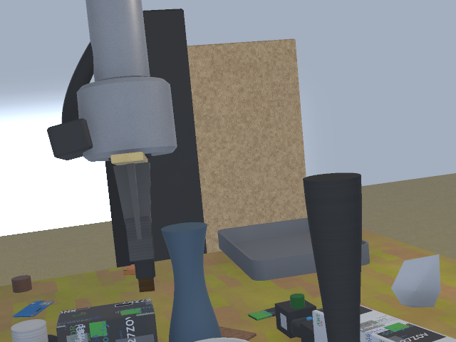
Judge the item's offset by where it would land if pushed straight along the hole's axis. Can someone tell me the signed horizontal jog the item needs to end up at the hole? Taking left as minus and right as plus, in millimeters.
-19 mm

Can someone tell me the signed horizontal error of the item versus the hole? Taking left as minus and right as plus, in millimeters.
+19 mm

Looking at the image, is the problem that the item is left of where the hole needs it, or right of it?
It's right of it.

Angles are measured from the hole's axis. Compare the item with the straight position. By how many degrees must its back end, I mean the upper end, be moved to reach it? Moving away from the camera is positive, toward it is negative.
+10°

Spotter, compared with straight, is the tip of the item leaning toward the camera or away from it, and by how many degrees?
Away from the camera, 10°
